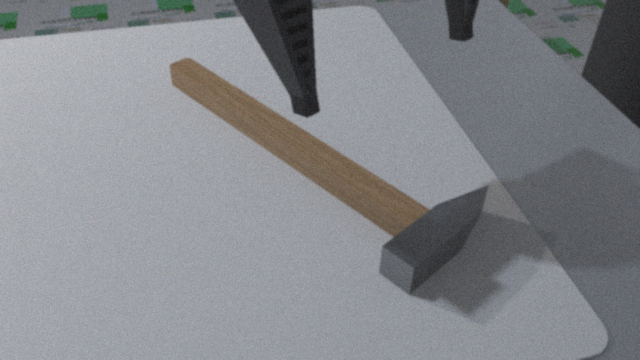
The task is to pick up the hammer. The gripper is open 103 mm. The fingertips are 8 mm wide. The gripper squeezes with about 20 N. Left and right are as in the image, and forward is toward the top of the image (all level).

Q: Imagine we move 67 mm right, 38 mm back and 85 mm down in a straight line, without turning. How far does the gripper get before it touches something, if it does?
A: About 90 mm
